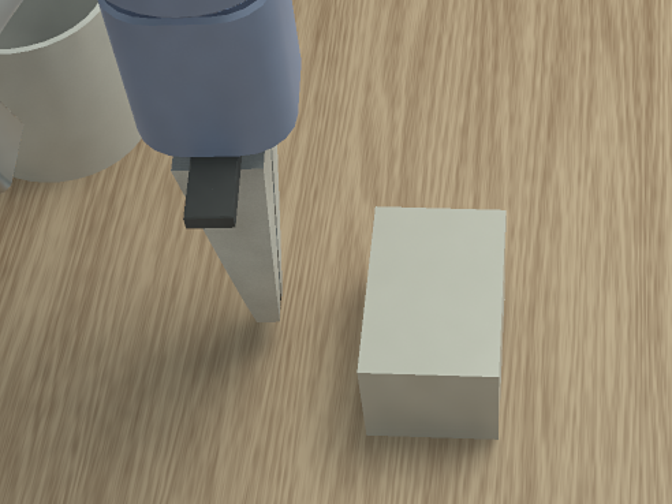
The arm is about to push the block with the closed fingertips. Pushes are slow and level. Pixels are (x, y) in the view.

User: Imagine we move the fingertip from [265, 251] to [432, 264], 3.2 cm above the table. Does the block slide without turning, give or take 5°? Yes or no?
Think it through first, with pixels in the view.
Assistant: In the view, it goes mostly right.
The center of mass is at [436, 322]. Projected to the push's height, it's at [435, 310].
The push's line passes above the center of mass.
Pushing right, above the center of mass, turns it clockwise.
Answer: No
